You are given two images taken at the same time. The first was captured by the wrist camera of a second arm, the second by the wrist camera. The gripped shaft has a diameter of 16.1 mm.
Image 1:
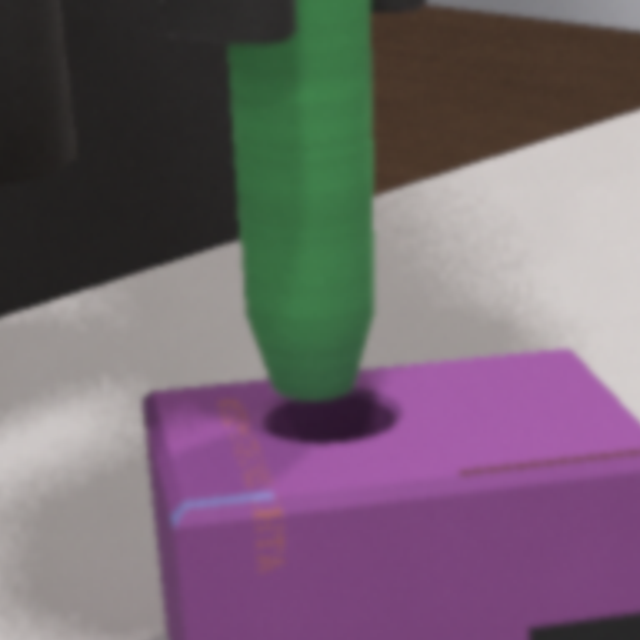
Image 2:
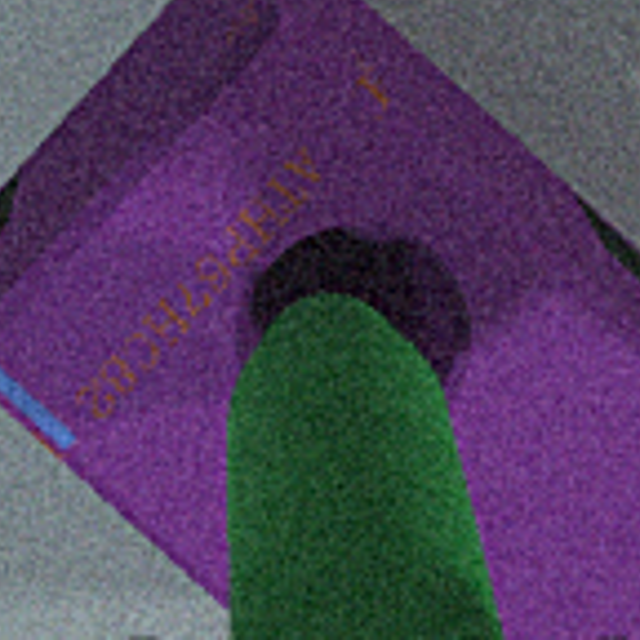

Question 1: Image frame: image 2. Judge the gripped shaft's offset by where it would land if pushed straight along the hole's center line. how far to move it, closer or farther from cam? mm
farther, 0.8 mm
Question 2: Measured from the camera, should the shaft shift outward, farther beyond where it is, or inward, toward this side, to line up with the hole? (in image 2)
Outward
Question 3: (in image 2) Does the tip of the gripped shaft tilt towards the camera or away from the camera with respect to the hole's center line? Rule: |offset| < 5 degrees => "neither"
neither
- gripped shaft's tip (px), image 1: [313, 382]
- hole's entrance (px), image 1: [328, 414]
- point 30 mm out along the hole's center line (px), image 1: [317, 180]
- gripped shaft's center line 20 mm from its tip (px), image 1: [307, 227]
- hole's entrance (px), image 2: [353, 337]
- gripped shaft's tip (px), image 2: [329, 360]
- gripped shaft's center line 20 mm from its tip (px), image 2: [348, 508]
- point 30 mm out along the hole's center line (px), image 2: [397, 550]
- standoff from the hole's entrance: 5.0 mm
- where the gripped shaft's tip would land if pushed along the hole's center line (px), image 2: [325, 331]
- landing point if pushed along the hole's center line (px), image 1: [315, 419]
